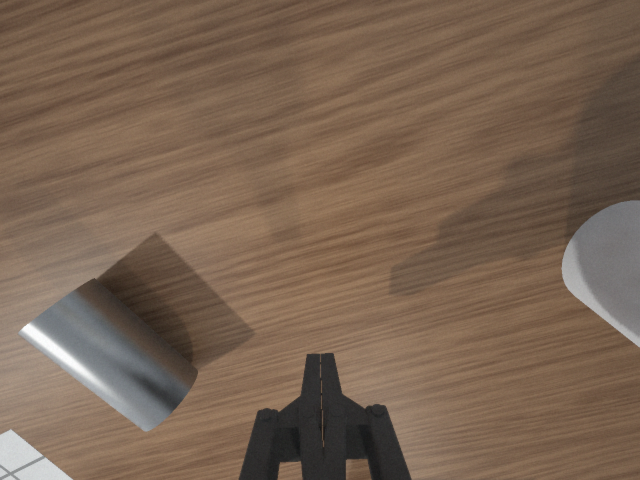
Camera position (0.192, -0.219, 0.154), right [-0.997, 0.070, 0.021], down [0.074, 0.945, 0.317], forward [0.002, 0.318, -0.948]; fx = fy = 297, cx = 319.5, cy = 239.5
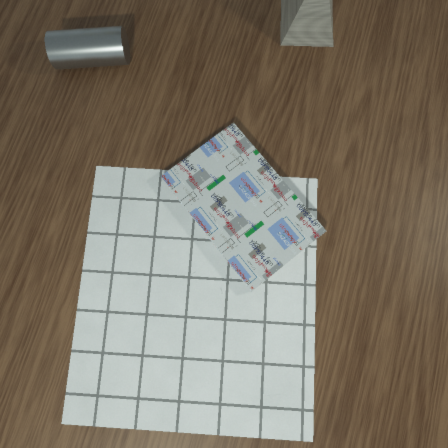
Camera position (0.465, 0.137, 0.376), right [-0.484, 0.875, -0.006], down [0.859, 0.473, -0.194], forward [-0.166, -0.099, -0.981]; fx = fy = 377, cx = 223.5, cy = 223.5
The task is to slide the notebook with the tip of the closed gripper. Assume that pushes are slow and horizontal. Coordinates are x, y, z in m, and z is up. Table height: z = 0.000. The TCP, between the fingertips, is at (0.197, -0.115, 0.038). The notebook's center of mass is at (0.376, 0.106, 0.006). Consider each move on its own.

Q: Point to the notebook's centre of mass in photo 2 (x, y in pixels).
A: (242, 204)

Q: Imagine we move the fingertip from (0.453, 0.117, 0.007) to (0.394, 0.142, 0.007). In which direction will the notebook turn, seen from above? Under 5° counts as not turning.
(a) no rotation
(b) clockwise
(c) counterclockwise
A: c

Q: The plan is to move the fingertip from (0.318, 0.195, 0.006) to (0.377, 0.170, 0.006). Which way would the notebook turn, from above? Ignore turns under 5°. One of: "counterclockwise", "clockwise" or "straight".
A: clockwise

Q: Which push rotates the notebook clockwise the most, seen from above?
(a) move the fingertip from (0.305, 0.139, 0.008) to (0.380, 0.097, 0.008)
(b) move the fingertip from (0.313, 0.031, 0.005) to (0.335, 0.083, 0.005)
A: (b)
